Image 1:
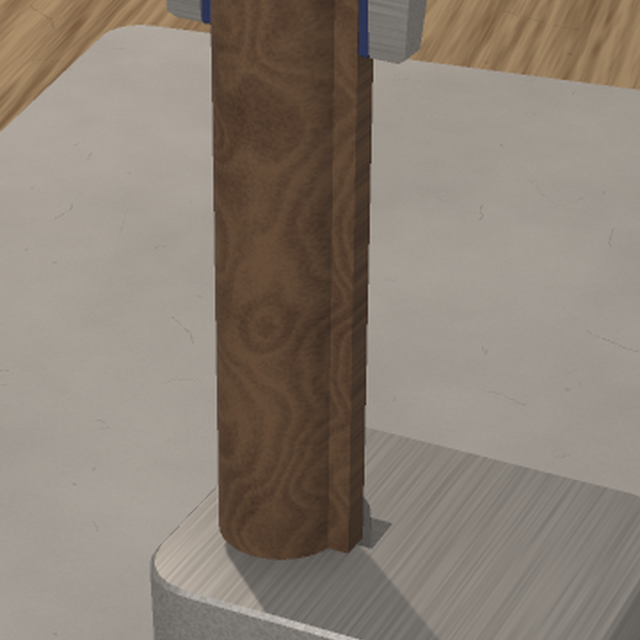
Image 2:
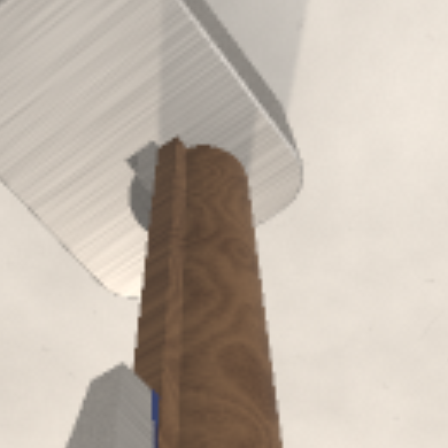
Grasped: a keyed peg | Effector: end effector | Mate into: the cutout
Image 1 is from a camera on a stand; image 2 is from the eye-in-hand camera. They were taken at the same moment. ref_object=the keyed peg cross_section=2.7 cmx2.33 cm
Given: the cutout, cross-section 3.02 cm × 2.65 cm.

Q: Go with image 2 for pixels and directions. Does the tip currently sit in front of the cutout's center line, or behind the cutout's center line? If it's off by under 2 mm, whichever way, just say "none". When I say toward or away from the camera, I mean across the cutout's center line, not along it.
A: In front

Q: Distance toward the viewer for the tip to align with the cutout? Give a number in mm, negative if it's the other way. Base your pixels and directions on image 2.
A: -4.0

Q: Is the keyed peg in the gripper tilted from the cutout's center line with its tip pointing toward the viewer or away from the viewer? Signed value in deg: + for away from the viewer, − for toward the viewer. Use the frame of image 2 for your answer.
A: 0

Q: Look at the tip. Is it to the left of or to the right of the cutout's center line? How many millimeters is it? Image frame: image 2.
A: 6.3 mm right

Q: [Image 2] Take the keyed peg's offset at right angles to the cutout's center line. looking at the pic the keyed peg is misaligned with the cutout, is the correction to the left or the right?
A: to the left

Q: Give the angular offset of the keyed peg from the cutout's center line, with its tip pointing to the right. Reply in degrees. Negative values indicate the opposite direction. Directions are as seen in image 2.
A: +1
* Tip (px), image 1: (281,524)
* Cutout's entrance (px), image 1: (301,514)
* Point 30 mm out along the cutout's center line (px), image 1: (298,378)
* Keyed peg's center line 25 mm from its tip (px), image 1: (281,409)
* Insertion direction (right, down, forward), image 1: [-0.02, 0.85, 0.53]
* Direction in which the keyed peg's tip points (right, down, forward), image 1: [-0.04, 0.85, 0.52]
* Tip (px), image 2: (203,186)
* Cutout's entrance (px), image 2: (179,197)
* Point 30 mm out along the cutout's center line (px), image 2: (179,256)
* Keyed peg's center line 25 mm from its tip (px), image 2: (203,234)
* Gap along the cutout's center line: 2.3 mm
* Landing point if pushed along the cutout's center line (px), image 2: (202,183)
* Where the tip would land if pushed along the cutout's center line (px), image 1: (281,534)

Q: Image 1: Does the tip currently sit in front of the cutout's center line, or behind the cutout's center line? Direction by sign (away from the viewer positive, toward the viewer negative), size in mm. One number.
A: -6.5

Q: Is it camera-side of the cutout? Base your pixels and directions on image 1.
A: Yes.

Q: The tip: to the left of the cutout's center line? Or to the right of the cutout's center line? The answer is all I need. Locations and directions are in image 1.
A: Left

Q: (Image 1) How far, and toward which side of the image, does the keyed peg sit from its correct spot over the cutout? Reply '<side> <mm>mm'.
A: left 3.7mm
